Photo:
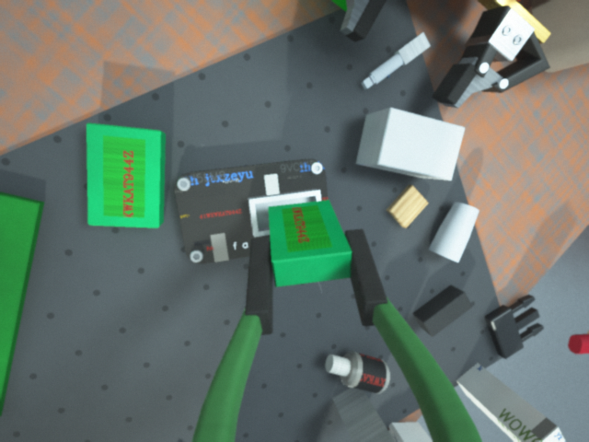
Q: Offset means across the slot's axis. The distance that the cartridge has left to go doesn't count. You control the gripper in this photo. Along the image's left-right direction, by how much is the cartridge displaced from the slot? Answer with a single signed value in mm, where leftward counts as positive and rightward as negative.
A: -5.6 mm
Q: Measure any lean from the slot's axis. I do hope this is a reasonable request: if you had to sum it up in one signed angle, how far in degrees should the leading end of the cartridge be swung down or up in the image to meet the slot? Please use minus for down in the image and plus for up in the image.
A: -19°
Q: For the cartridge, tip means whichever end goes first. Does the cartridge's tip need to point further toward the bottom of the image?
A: Yes
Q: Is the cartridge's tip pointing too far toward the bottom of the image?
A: No
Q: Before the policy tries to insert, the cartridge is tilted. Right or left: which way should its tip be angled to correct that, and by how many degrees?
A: Left, 6 degrees
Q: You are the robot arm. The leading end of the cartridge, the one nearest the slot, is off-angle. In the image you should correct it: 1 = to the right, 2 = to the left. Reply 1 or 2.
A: 2
